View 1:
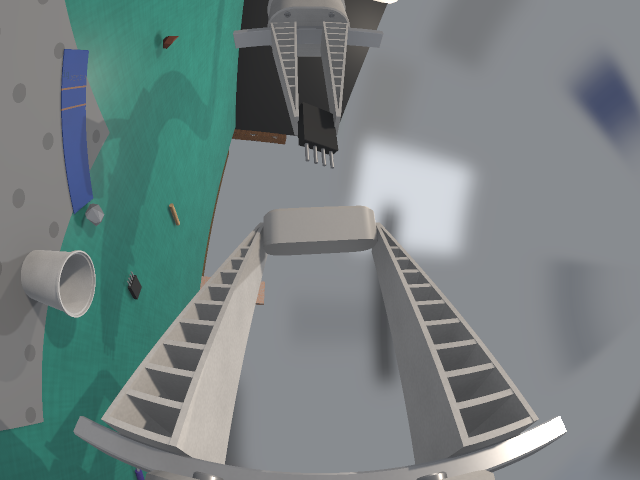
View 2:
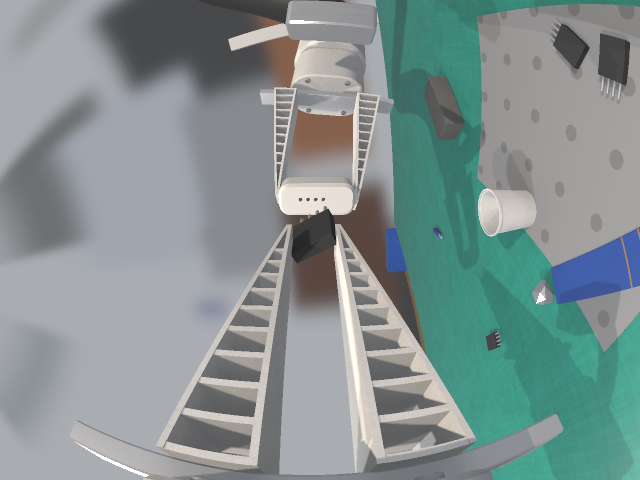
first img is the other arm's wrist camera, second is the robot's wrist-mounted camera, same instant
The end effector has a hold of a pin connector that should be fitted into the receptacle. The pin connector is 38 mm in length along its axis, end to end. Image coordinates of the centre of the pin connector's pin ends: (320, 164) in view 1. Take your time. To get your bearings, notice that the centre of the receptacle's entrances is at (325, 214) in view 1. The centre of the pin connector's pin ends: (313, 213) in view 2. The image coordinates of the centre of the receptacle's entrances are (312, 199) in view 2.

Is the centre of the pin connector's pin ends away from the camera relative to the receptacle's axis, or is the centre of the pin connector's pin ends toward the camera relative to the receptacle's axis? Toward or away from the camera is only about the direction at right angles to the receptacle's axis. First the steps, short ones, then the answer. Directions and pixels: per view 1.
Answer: View 1: tip at (320, 164), receptacle at (325, 214)
View 2: tip at (313, 213), receptacle at (312, 199)
Let g be the gap along the axis, d the offset away from view 1's camera, and s the offset to the right in view 1
s ≈ -0.6 mm
In view 1 it looks 25.8 mm out along the axis: 0.93 g - 0.37 d = 25.8
In view 2 it looks 8.1 mm out along the axis: 0.36 g + 0.93 d - 0.09 s = 8.1
Solving: g = 27.0 mm, d = -1.8 mm
=> Toward

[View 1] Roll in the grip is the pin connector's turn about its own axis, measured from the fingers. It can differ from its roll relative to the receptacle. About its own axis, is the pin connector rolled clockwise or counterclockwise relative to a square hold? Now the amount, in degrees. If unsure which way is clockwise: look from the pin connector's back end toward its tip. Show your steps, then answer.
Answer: Across its tip, its midline runs from (305, 160) to (333, 168)
Square in the fingers, that would run from (303, 164) to (336, 163)
So it's rolled about 30° counterclockwise
=> Counterclockwise, 30°

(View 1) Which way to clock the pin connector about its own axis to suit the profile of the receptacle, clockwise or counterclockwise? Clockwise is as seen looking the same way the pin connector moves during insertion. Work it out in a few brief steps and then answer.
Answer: Across its tip, its midline runs from (305, 160) to (333, 168)
Matched to the receptacle, that would run from (303, 164) to (336, 163)
So it's rolled about 30° counterclockwise
=> Clockwise

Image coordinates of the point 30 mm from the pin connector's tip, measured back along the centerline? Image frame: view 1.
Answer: (316, 120)

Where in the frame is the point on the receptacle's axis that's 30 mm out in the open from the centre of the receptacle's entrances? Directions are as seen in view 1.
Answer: (321, 161)

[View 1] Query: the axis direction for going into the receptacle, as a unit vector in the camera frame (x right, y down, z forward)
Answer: [0.07, 0.96, -0.28]

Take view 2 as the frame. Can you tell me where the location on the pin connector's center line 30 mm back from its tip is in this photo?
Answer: (313, 240)

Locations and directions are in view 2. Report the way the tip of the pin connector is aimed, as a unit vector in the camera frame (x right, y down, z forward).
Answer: [-0.02, -0.50, 0.87]

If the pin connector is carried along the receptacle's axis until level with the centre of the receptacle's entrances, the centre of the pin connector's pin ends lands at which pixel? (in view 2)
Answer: (313, 197)

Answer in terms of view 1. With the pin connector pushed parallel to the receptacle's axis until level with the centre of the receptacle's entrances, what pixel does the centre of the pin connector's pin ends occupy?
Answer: (324, 212)

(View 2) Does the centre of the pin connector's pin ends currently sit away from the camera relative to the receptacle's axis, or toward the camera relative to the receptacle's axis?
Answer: Toward

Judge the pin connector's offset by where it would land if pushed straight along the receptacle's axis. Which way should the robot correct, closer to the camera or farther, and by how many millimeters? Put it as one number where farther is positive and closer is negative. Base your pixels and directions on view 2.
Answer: +1.9 mm
